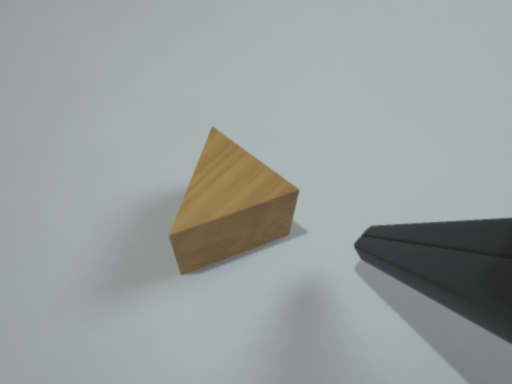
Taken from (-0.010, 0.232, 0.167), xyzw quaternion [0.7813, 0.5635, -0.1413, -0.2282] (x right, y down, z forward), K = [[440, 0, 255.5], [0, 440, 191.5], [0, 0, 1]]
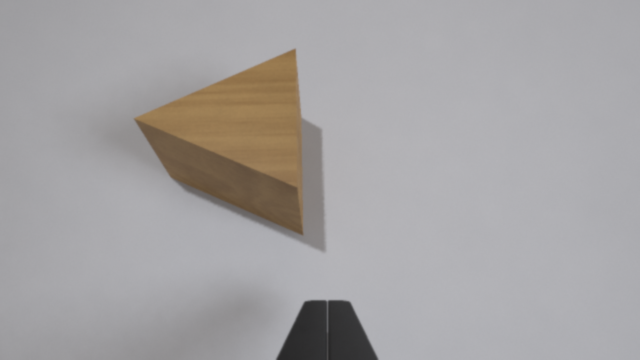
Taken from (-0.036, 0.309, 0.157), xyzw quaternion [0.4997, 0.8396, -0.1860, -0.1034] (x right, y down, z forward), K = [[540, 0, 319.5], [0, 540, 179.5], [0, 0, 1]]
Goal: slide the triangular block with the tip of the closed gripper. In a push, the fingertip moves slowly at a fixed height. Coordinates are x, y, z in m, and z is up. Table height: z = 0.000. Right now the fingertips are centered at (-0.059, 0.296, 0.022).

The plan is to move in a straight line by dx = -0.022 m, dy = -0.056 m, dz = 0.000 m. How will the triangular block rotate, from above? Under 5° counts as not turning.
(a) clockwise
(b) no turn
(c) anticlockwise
a
